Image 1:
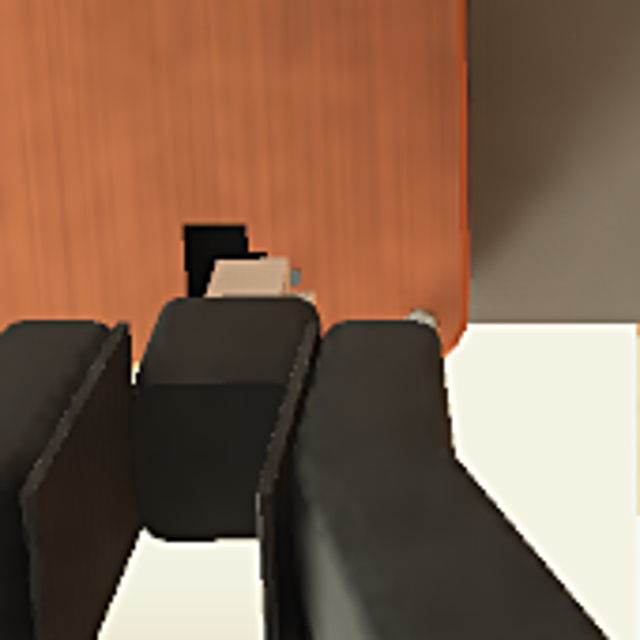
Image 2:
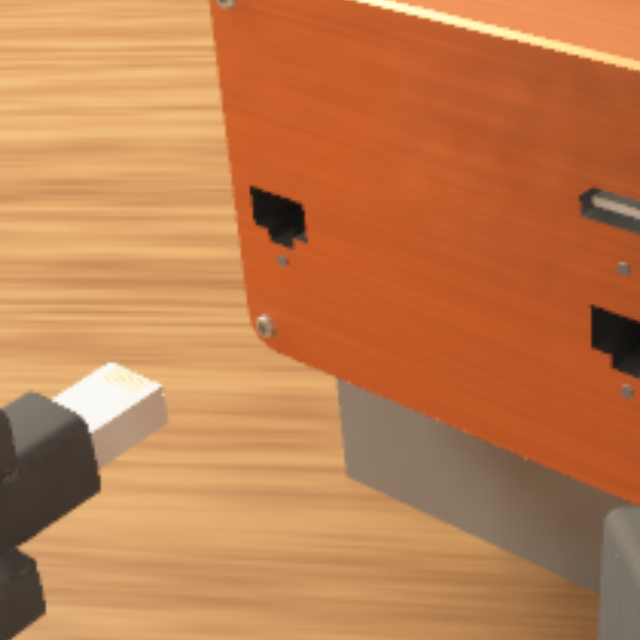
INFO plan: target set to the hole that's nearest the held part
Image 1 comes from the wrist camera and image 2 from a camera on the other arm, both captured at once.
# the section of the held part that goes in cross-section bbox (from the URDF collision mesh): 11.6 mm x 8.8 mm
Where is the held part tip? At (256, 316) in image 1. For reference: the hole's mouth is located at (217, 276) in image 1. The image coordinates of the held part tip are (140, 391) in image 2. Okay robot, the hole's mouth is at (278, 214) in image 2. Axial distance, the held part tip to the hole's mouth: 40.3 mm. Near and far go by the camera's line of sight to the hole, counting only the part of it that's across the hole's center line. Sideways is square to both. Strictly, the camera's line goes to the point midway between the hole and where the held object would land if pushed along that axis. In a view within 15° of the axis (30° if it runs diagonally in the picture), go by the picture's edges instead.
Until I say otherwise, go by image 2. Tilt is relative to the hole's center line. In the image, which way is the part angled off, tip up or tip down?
Tip up

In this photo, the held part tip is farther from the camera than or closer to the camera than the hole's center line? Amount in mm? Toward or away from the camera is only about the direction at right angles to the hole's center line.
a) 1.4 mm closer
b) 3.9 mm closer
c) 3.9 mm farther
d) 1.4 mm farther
a

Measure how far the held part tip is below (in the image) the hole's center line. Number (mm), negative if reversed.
+13.2

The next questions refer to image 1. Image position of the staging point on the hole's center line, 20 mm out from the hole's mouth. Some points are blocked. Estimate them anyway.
(191, 334)

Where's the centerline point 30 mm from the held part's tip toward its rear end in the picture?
(226, 435)

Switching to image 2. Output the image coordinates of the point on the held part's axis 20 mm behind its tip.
(40, 457)

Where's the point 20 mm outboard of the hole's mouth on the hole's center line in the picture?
(189, 263)

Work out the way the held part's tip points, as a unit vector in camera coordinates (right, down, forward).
[0.70, -0.43, 0.57]

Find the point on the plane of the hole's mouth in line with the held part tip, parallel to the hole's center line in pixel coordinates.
(323, 281)

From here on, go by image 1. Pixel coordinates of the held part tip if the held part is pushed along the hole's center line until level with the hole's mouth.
(300, 201)

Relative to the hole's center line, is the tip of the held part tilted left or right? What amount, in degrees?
Left, 2°

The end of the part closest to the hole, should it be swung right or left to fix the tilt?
It should be swung right.

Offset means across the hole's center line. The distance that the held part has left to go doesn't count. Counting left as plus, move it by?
5.3 mm
